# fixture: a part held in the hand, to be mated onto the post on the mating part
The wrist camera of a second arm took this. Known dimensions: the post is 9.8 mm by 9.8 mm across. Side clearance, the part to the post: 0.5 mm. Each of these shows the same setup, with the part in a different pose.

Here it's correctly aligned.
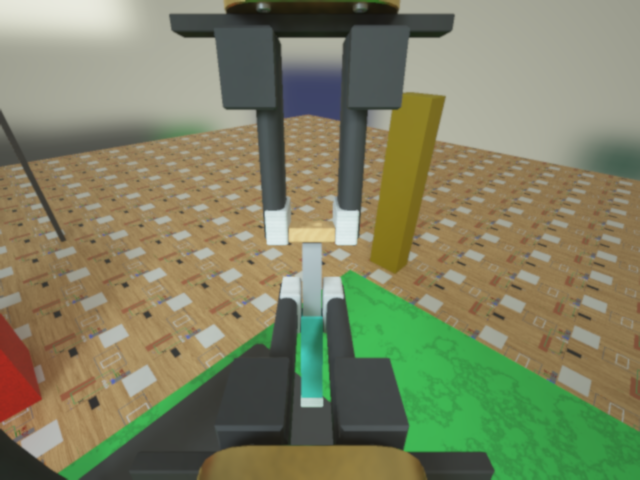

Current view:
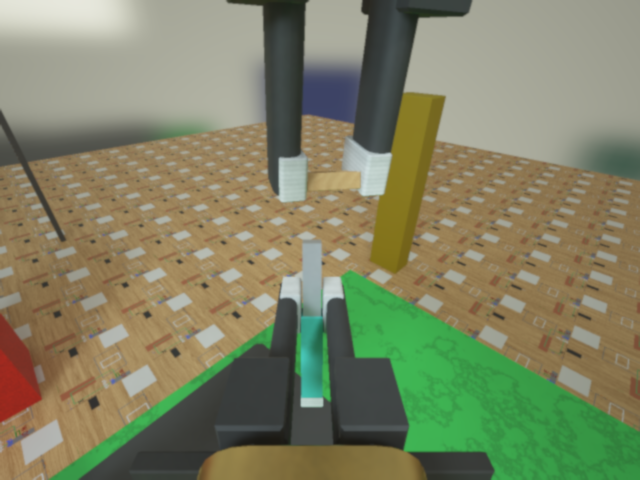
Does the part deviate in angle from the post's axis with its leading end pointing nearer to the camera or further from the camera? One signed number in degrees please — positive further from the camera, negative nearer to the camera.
2

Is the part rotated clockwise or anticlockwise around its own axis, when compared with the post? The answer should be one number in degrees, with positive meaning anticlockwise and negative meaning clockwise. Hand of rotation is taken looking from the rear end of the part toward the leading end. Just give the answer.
16

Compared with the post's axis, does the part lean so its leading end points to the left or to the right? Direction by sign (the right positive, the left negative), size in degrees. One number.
1

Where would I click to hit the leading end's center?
(325, 187)

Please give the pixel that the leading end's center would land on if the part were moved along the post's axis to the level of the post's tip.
(325, 252)

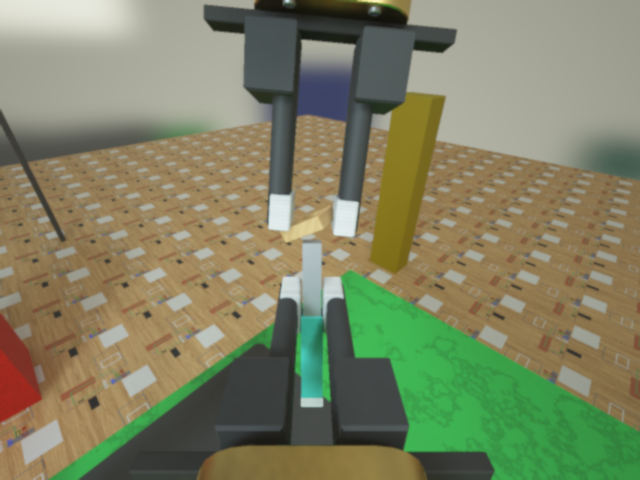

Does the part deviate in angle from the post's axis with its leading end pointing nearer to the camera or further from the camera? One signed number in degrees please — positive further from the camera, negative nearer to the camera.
-1

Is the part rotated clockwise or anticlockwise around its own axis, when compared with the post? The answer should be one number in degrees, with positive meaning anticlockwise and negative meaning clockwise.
-23

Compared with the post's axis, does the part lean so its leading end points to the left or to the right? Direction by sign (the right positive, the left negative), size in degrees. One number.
24

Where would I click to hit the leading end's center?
(311, 229)

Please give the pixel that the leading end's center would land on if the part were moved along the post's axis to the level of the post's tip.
(311, 240)

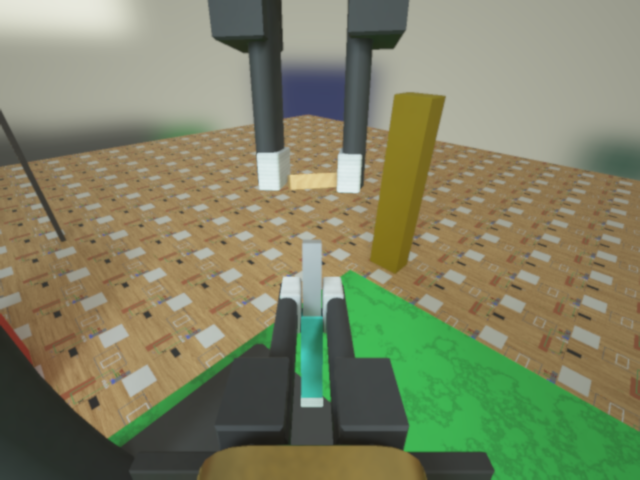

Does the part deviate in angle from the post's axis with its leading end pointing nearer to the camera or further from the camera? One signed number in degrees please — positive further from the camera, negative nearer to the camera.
0

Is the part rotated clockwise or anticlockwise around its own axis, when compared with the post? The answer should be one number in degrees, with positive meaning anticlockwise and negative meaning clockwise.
8

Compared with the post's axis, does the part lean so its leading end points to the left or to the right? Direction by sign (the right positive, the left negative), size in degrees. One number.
3

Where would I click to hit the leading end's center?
(312, 187)

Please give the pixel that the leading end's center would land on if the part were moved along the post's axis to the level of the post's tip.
(311, 241)
